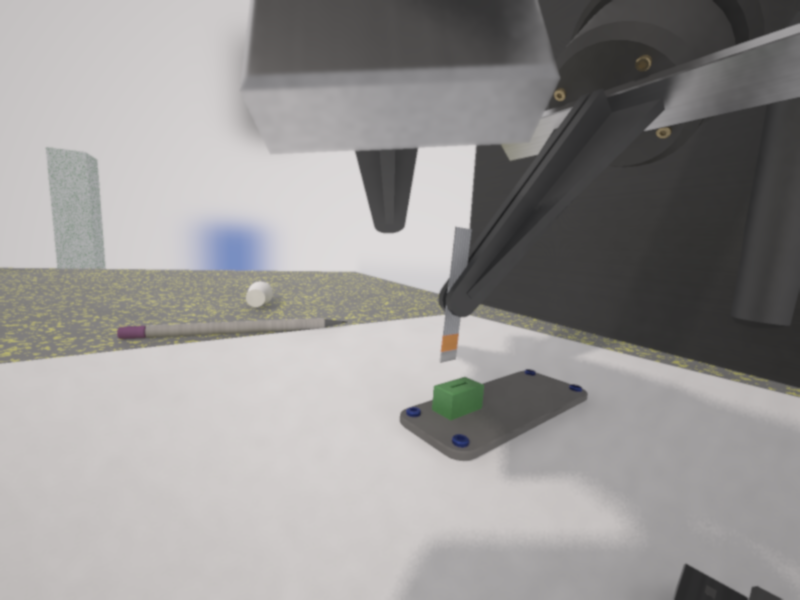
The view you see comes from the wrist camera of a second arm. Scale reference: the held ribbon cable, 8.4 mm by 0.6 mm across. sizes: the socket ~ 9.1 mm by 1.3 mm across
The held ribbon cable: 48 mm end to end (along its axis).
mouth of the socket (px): (459, 384)
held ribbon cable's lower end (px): (447, 361)
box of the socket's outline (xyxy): [449, 381, 468, 387]
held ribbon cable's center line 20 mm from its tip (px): (454, 306)
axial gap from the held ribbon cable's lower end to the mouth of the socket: 10.2 mm
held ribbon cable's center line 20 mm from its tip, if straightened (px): (451, 306)
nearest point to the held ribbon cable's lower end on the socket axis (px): (461, 358)
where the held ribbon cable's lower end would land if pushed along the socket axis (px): (445, 387)

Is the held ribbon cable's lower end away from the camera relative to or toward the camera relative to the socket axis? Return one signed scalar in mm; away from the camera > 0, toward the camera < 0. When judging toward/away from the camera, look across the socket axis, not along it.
-4.6

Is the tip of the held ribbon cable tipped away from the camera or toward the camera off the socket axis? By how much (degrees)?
0.6° toward

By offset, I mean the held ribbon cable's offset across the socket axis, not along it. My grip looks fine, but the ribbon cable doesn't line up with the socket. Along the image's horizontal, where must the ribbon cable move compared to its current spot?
To the right of it.

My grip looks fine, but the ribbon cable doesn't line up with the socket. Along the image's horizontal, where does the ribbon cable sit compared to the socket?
To the left of it.
